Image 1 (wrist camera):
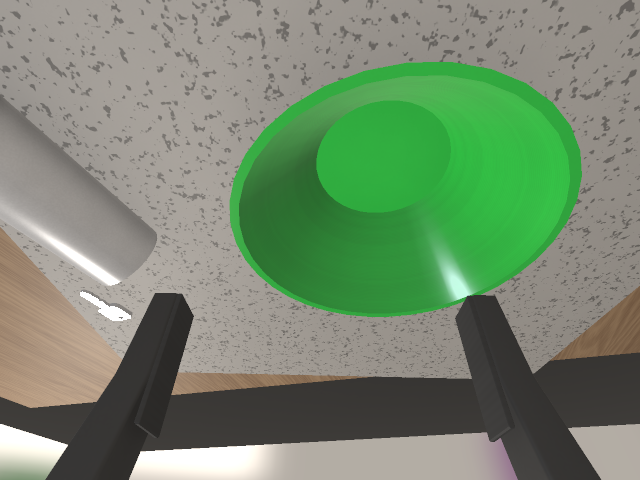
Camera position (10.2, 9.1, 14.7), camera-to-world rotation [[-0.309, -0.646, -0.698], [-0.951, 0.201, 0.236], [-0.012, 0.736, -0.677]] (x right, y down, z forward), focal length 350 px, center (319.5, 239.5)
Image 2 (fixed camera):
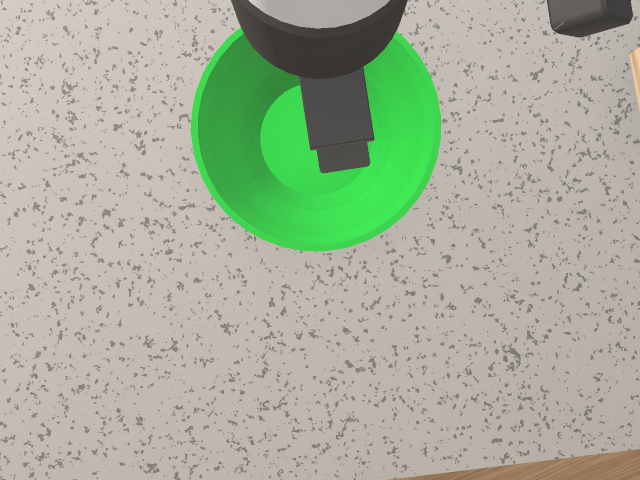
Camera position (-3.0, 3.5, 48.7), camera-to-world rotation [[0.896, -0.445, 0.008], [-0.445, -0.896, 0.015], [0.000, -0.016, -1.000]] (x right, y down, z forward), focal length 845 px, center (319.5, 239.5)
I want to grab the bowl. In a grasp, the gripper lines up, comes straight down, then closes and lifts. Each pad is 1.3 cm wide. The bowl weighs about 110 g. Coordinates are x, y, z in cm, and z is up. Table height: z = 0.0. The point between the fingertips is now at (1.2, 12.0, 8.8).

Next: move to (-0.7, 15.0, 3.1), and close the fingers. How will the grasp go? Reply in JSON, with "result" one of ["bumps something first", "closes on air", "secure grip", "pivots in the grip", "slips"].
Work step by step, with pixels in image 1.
Open fingertips: (189, 233) and (365, 234)
Their height above the table: 3.1 cm
Way in: clear.
The fingers overlap it by 2.0 cm from their tips.
Width at the pads: 2.1 cm
Once gripped, the pads press on it about 20° from head-on.
Weight: about 110 g
Center of mass: (386, 188), 5.7 cm horizontally from the middle of where it's gripped
That's more twist than the pads can resist.
Answer: {"result": "pivots in the grip"}
